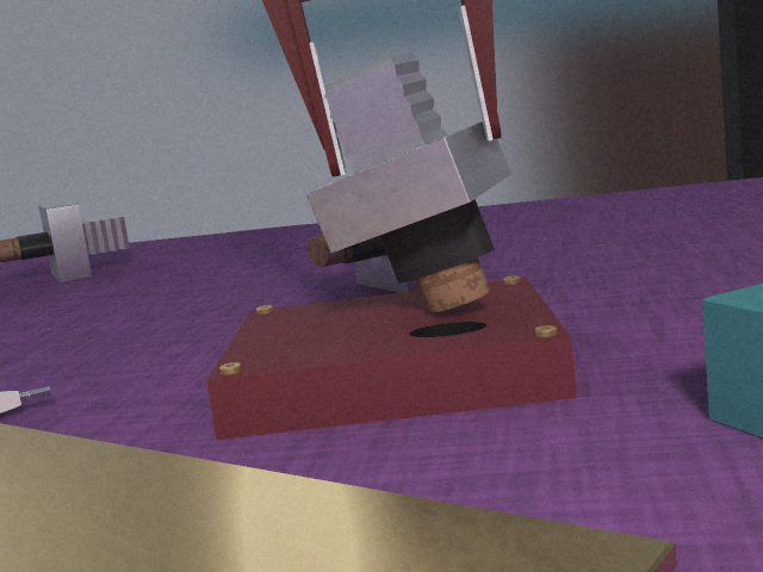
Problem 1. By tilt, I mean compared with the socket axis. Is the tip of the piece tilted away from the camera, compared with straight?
No
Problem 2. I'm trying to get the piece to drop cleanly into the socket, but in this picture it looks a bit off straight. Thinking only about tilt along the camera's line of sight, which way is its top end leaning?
Away from the camera
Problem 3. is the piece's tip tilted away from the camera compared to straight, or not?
no
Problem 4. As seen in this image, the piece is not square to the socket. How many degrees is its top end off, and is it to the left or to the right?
15.2 degrees, to the left
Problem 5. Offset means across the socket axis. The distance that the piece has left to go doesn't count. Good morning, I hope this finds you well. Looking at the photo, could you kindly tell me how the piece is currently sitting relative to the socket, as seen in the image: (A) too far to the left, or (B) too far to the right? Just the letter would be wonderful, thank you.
B
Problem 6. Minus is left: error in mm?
4.3 mm
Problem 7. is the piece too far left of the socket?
no
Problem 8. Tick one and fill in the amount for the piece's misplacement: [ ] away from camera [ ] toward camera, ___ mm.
Away from camera, 15.9 mm
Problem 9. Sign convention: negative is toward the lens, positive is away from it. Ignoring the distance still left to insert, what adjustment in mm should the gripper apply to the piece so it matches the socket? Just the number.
-15.9
